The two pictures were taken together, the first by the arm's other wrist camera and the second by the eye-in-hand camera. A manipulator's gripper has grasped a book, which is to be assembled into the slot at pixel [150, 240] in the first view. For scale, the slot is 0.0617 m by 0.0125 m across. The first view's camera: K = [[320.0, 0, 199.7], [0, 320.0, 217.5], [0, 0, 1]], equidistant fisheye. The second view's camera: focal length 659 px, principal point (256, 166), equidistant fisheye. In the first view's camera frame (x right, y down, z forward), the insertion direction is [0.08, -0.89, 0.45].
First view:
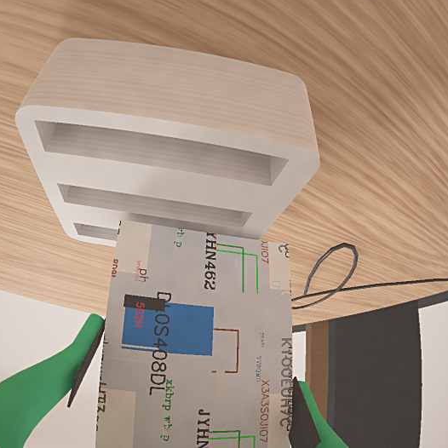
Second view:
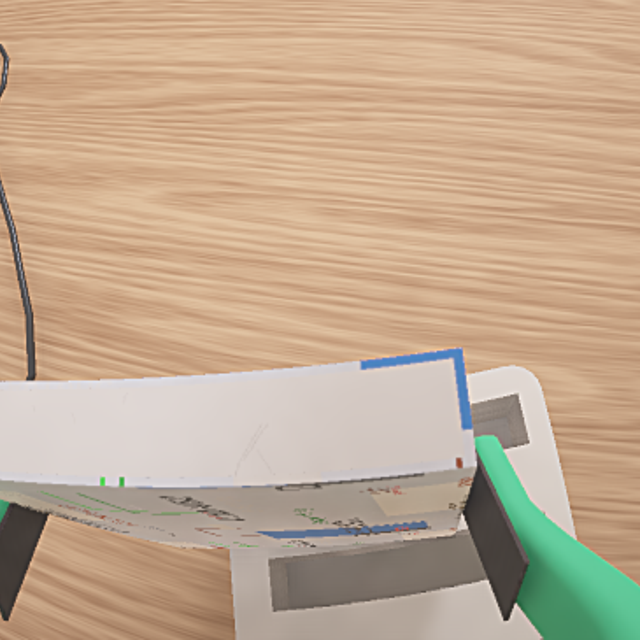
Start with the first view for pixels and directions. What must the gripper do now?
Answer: Roll the book 4.7 degrees counterclockwise, as seen from its back end. Move the book 20.5 mm left and 13.9 mm farther from the camera. Then guide it straight in.
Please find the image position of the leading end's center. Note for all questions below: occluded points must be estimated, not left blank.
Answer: (205, 239)
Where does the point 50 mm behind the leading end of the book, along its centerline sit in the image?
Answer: (198, 383)
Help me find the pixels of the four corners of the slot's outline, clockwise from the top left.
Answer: (72, 222), (229, 245), (222, 256), (78, 234)
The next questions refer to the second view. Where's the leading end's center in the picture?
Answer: (313, 521)
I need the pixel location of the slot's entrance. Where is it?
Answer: (392, 445)
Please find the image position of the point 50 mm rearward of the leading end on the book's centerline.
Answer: (254, 488)
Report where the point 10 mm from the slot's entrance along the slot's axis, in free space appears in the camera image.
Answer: (391, 436)
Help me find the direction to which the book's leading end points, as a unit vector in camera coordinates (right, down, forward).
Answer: [0.26, 0.58, 0.77]
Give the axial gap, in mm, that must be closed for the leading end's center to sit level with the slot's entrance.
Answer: 2.5 mm
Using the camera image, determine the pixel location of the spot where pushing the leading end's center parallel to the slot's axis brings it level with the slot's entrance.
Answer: (314, 522)
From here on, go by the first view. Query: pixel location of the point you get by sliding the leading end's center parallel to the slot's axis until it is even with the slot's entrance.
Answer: (205, 232)
